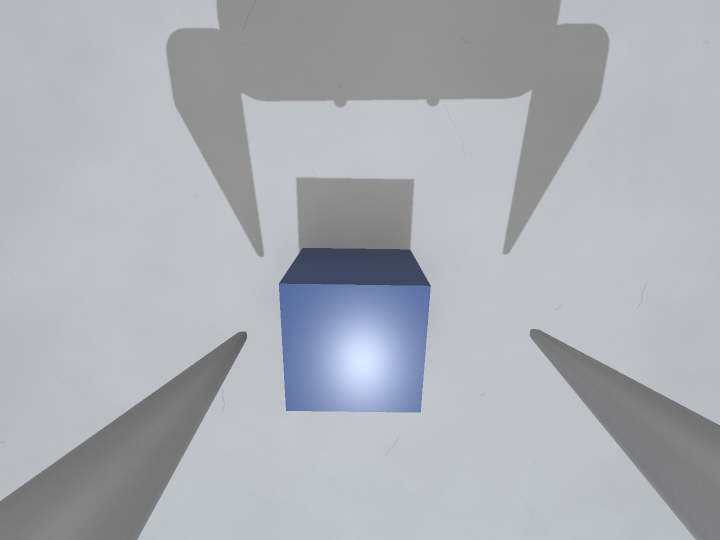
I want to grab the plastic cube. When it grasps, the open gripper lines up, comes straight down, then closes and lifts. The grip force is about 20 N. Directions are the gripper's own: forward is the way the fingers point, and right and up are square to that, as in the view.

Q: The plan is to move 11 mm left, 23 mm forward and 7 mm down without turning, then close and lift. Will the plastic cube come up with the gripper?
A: Yes

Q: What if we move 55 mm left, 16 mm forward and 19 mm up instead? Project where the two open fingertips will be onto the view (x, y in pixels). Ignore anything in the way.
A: (118, 276) and (382, 274)

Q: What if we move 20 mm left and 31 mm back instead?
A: (148, 385) and (512, 383)

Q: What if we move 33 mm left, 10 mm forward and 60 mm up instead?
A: (146, 171) and (447, 168)

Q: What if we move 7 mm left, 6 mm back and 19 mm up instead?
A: (214, 295) and (524, 293)

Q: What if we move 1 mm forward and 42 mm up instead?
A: (235, 225) and (544, 222)

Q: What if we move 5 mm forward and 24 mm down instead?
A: (256, 381) and (516, 379)

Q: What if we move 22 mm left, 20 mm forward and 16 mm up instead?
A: (204, 279) and (460, 277)
